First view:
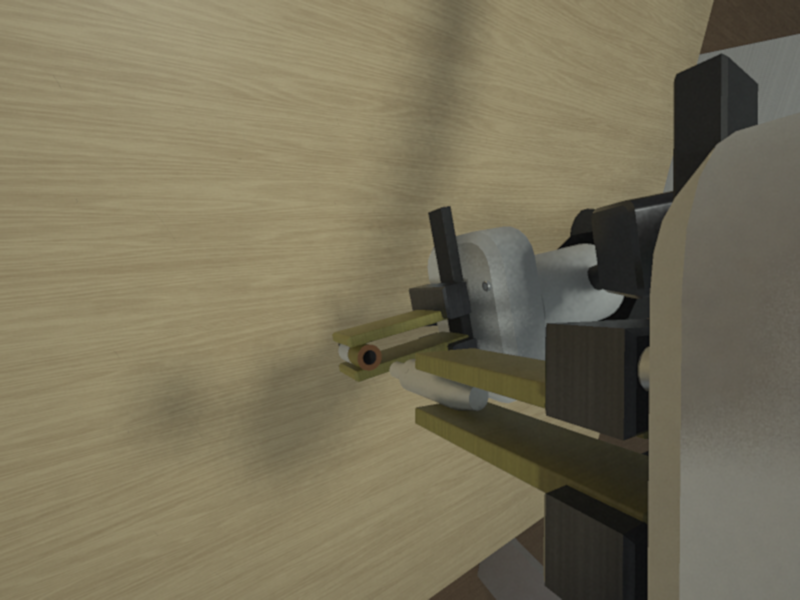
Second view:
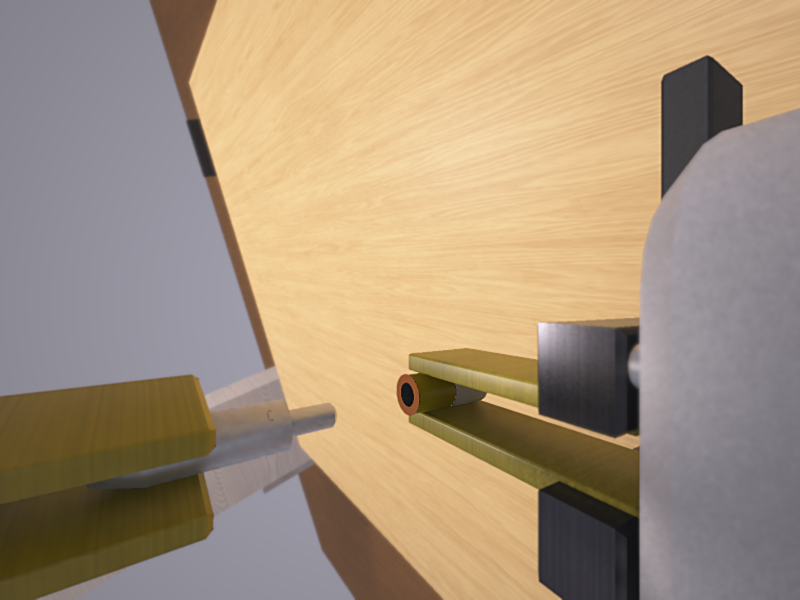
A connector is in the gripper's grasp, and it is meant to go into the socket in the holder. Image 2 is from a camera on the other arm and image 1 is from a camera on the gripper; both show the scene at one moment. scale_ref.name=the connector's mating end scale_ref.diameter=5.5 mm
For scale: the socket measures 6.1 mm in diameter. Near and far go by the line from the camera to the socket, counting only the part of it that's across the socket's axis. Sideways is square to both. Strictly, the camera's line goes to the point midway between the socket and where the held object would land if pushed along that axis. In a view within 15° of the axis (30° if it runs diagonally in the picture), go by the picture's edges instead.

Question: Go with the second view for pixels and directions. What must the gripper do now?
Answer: Swing the connector's tail end 3° farther from the camera, pivoting on its tip. Move the connector 1.5 mm up in the image. Then push it straight in.
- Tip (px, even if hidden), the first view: (395, 369)
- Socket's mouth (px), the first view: (369, 357)
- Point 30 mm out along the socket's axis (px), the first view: (406, 370)
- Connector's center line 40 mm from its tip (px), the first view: (474, 395)
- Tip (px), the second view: (333, 414)
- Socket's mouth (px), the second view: (407, 394)
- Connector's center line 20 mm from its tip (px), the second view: (237, 434)
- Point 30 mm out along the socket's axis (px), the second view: (289, 414)
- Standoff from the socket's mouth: 20.4 mm
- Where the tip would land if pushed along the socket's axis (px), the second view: (408, 400)
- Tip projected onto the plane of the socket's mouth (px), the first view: (371, 360)

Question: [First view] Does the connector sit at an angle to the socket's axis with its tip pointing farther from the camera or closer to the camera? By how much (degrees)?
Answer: Closer, 3°

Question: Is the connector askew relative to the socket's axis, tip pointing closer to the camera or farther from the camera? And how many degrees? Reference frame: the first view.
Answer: Closer, 3°
